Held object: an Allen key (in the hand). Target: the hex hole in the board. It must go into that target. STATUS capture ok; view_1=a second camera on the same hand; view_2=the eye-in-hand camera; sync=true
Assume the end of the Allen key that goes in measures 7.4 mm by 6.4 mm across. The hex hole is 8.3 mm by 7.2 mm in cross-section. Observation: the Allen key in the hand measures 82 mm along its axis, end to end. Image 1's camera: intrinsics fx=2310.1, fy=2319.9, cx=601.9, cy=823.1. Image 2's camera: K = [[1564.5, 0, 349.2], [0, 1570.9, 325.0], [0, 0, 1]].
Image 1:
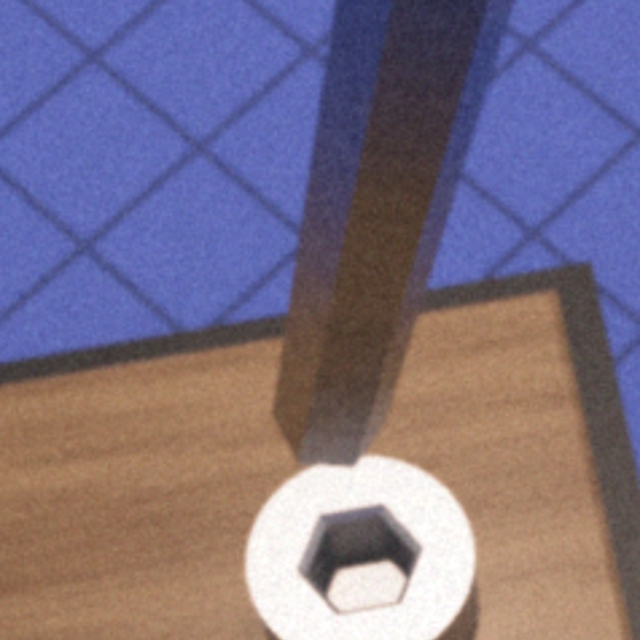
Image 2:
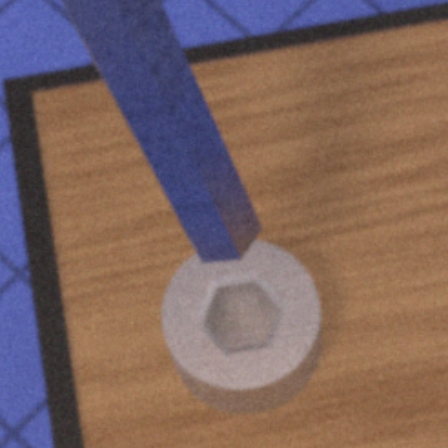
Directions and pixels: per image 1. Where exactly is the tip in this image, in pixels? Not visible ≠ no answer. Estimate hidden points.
(328, 421)
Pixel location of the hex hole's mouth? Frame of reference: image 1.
(360, 558)
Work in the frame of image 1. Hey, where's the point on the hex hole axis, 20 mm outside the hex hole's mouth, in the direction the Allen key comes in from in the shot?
(330, 429)
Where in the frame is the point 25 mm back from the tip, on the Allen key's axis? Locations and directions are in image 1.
(361, 278)
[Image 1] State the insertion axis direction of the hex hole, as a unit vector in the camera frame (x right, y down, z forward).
[0.00, 0.32, 0.95]
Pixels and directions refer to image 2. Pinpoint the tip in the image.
(225, 234)
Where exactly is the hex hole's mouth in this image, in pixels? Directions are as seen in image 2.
(240, 313)
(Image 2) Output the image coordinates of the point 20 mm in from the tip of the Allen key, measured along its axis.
(162, 106)
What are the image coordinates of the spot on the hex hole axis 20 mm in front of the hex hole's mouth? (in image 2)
(226, 243)
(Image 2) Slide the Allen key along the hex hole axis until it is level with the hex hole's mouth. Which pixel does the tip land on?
(240, 310)
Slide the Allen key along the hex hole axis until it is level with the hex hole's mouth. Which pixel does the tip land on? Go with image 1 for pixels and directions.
(360, 562)
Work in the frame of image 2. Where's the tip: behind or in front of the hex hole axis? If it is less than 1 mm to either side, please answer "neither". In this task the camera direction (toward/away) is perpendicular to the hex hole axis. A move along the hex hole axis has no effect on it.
neither
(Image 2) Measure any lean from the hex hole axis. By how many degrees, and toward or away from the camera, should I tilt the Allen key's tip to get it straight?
12 degrees, away from the camera.
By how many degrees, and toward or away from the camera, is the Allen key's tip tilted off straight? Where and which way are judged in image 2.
12 degrees, toward the camera.
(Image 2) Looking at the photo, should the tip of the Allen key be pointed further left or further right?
It should be pointed further left.
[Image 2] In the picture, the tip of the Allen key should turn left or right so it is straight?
left
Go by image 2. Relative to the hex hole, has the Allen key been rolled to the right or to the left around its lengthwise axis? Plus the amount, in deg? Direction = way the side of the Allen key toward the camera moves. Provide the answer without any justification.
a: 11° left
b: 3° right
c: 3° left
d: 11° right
a
